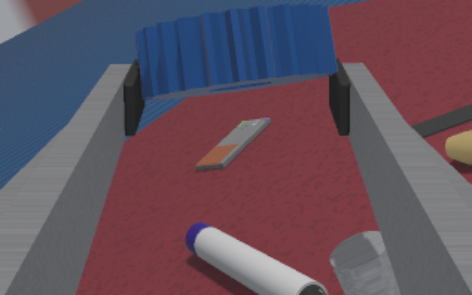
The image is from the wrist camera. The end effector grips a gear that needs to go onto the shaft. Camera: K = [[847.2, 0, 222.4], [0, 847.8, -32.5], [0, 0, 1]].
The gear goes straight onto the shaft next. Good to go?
Not yet. Tilt the gear's back end 17 degrees left and 19 degrees towards the camera, pivoting on its leading end. Shift the gear 7.5 mm right and 5.8 mm towards the camera. Then guide it straight on.
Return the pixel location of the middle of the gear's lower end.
[240, 86]
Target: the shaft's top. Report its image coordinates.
[358, 249]
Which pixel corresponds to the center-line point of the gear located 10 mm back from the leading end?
[233, 33]
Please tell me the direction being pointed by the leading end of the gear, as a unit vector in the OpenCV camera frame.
[0.13, 0.97, -0.19]
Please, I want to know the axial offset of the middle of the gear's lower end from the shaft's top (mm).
36.0
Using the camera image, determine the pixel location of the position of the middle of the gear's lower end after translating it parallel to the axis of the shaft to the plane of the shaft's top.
[316, 252]
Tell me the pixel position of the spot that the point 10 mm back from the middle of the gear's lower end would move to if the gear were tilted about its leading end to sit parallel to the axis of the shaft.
[218, 39]
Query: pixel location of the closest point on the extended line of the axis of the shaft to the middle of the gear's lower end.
[281, 77]
